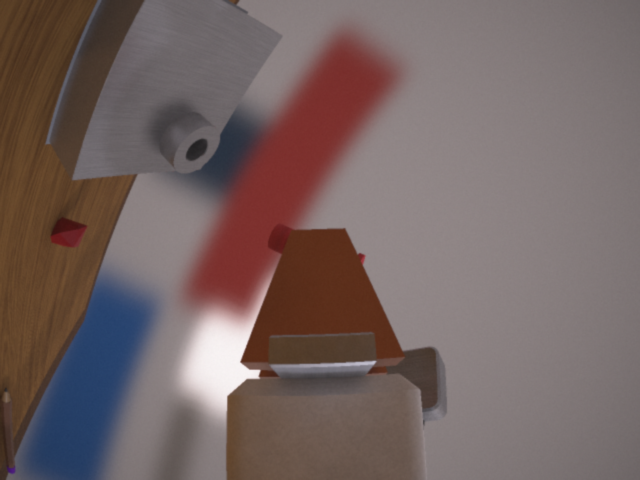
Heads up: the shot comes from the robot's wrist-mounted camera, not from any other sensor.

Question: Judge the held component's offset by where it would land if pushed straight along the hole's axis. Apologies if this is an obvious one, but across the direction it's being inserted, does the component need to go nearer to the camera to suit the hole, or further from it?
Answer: further
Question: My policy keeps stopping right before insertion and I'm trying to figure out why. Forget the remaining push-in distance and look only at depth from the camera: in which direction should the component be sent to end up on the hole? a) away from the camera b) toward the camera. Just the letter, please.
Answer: a
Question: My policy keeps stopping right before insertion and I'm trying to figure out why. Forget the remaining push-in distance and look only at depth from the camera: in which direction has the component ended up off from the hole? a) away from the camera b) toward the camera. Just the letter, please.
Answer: b
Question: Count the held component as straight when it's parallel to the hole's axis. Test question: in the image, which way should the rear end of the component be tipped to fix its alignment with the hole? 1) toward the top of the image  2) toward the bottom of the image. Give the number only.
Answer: 2
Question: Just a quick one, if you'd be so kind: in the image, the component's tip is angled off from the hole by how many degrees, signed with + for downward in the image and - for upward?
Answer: +18.3°
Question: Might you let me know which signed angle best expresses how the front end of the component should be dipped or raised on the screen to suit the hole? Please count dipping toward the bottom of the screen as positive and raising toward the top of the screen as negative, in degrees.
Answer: -18.3°
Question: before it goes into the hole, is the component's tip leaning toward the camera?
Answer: no
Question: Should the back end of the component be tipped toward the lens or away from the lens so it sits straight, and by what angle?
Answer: Away from the lens, 6.7°
